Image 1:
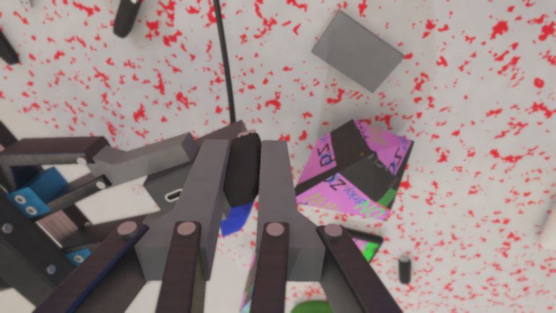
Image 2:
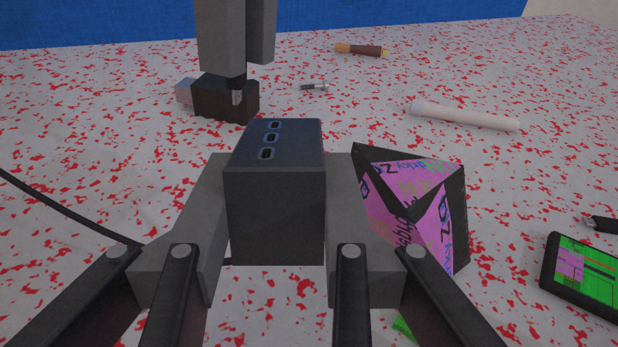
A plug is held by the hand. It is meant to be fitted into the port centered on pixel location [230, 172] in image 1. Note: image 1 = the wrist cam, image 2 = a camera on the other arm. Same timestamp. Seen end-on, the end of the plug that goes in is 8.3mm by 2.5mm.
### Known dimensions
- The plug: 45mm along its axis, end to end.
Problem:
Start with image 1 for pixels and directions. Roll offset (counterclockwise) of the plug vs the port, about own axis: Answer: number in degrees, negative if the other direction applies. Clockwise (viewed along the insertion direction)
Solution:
-4

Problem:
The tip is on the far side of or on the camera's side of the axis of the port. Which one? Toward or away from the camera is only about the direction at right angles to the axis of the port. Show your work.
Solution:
Image 1: tip at (247, 133), port at (230, 172)
Image 2: tip at (237, 102), port at (274, 124)
Let g be the gap along the axis, d the offset away from image 1's camera, and s the offset to the right in image 1
s ≈ 6.5 mm
In image 1 it looks -17.8 mm out along the axis: 0.49 g + 0.87 d - 0.04 s = -17.8
In image 2 it looks 9.9 mm out along the axis: 0.96 g - 0.16 d + 0.24 s = 9.9
Solving: g = 4.9 mm, d = -22.9 mm
So: camera's side

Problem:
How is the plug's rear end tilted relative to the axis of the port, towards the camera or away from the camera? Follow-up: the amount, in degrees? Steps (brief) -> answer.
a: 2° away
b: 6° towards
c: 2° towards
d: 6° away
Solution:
Tip at (247, 133)
30 mm back along its center line: (243, 173)
If it were straight, that would be at (247, 165)
The difference has a component of 8.1 px away from the camera
At about 2.43 px/mm, that's 8.1 / 2.43 = 3.3 mm
Its rear end leans asin(3.3 / 30) = 6° that way, so its tip points towards the camera
So: d

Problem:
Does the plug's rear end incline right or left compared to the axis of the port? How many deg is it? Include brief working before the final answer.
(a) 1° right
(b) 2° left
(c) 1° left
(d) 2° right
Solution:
Tip at (247, 133)
30 mm back along its center line: (243, 173)
If it were straight, that would be at (247, 165)
The difference has a component of 3.3 px left
At about 2.79 px/mm, that's 3.3 / 2.79 = 1.2 mm
Its rear end leans asin(1.2 / 30) = 2° that way, so its tip points right
So: b

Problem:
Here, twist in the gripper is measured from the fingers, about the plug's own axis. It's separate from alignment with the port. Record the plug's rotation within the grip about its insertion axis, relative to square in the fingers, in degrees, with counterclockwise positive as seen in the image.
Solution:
+19°

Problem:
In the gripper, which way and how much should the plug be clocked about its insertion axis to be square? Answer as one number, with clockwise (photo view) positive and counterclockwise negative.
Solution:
19°
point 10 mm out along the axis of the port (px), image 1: (229, 183)
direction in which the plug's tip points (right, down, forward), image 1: [-0.04, -0.54, 0.84]
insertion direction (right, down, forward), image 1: [-0.09, -0.45, 0.89]
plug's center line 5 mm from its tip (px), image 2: (237, 90)
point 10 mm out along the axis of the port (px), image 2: (273, 99)
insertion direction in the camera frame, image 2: [0.00, 0.91, 0.42]
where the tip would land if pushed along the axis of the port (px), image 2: (238, 113)
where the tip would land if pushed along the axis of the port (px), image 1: (247, 129)

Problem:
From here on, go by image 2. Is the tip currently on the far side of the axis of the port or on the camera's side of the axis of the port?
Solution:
far side
